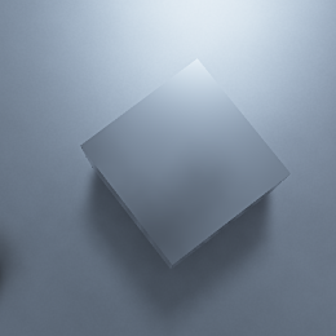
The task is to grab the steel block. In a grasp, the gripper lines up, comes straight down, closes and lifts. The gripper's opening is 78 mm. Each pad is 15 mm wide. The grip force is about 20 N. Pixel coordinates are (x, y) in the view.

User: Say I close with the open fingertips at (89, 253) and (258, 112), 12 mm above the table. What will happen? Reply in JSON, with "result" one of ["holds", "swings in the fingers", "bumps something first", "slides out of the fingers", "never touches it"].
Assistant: {"result": "holds"}
